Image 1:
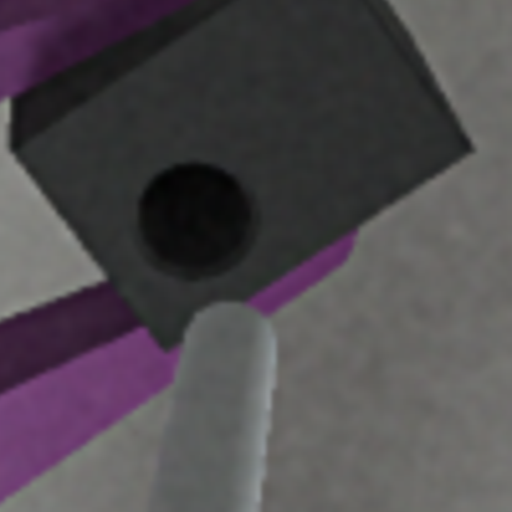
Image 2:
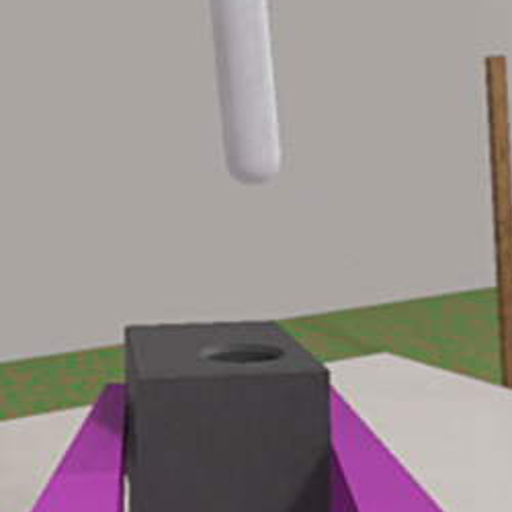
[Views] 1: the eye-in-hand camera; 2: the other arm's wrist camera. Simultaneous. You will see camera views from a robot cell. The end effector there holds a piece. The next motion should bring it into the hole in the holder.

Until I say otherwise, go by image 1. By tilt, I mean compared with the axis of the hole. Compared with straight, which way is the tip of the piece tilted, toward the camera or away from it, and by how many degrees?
Away from the camera, 3°

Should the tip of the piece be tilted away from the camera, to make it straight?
No

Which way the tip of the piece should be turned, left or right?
It should be turned to the left.

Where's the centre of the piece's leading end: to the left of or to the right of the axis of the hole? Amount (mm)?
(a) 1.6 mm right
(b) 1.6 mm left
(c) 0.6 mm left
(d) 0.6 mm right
a

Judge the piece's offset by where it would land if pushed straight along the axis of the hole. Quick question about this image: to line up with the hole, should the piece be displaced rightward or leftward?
It should be displaced leftward.

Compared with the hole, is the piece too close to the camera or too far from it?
Too far

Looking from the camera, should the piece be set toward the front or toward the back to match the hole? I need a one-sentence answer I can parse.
It should be set toward the front.
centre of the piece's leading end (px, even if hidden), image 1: (232,331)
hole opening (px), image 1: (194,218)
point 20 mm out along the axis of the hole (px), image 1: (206,295)
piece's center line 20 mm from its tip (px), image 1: (217,424)
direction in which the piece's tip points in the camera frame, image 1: [0.16, -0.25, 0.96]
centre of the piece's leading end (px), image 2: (254,184)
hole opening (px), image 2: (242,353)
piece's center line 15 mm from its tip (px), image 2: (245,82)
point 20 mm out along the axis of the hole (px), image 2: (239,216)
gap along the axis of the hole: 24.6 mm
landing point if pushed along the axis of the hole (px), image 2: (257,351)
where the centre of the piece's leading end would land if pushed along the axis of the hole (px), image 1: (214,233)

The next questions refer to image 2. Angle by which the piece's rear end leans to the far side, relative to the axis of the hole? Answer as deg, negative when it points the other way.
-6

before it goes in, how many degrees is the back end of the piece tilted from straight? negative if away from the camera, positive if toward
+6°
